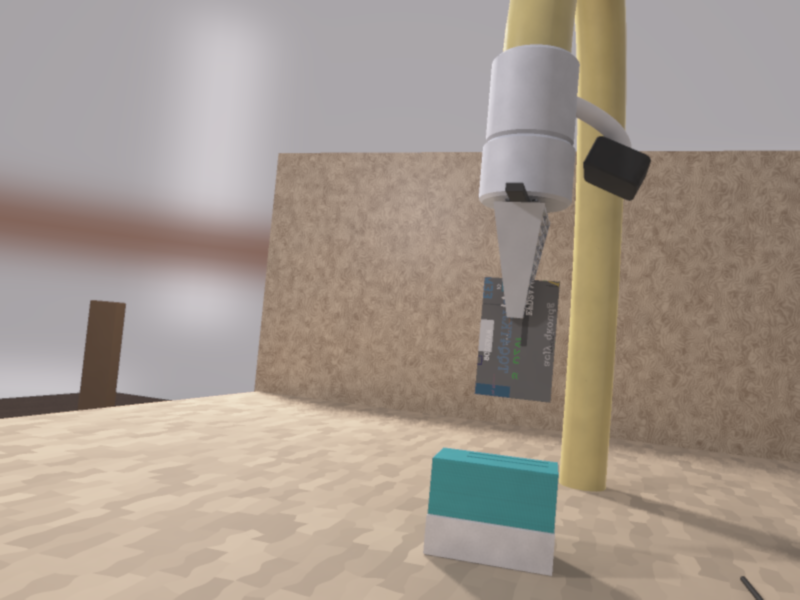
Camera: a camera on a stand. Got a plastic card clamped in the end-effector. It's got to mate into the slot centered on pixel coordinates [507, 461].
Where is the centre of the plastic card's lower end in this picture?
(511, 398)
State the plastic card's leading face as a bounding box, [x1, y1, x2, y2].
[476, 394, 548, 402]
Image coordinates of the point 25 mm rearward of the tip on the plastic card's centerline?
(514, 363)
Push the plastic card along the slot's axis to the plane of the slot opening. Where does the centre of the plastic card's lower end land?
(506, 459)
